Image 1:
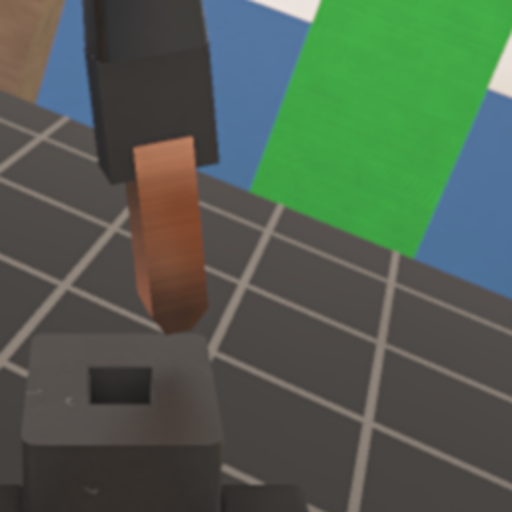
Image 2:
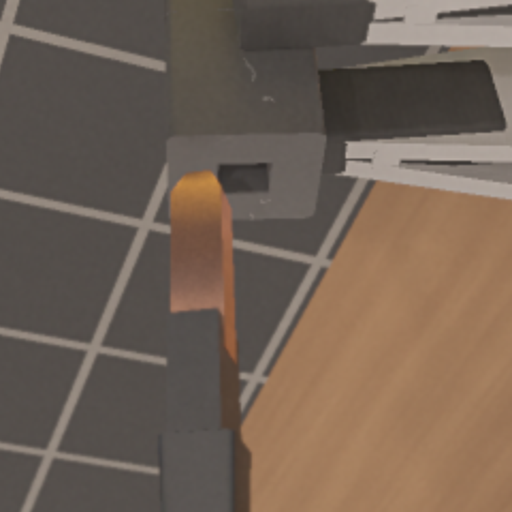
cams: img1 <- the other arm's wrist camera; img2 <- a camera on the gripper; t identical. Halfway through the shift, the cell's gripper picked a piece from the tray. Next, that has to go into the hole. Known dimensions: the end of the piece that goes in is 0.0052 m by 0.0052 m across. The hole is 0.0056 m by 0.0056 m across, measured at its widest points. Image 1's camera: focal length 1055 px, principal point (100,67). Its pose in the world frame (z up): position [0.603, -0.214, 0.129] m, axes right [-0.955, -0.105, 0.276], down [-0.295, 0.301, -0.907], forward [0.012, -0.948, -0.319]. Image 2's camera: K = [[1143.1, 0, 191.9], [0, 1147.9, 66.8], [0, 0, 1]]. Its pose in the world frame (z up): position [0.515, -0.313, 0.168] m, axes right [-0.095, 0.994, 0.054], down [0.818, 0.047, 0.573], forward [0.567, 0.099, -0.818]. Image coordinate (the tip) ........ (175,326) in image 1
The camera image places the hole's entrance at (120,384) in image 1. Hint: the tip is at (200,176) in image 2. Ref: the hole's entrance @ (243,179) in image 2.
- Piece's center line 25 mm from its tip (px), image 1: (147,67)
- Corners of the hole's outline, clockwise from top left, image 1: (89,365), (151,365), (154,403), (88,403)
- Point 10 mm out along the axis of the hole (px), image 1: (121,283)
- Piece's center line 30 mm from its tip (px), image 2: (206,479)
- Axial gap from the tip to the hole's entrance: 0.003 m
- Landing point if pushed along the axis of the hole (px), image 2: (200,153)
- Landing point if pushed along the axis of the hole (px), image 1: (174,353)
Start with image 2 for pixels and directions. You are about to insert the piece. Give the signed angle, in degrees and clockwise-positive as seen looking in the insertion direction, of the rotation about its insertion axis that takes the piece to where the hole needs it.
+13°
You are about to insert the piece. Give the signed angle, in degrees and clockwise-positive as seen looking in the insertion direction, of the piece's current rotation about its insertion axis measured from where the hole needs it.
-13°
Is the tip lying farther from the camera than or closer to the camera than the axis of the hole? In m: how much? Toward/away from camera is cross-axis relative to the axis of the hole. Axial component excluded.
Closer, 0.005 m
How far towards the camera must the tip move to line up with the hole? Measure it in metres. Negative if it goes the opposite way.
-0.005
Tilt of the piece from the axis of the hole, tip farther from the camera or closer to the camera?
Closer
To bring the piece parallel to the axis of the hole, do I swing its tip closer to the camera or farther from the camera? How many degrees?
Farther, 6°
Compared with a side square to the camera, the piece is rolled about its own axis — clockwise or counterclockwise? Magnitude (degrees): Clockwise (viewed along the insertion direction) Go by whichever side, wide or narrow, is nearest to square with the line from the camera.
Counterclockwise, 12°
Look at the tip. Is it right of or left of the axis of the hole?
Left
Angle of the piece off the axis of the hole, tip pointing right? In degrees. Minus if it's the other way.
1
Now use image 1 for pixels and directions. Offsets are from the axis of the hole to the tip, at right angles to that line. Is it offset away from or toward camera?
Away
